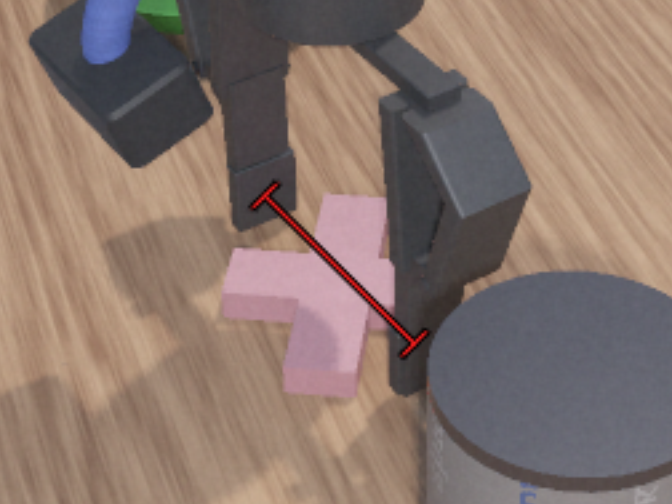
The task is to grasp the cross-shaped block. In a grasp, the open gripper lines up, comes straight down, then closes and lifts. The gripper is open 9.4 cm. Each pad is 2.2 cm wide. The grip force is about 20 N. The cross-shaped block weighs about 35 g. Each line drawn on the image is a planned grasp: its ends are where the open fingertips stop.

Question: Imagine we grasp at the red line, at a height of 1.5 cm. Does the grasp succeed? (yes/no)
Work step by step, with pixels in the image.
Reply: Open fingertips: [264, 195] and [414, 343]
Way in: clear.
Between the pads: nothing. They close 0.4 cm short of it.
Answer: no
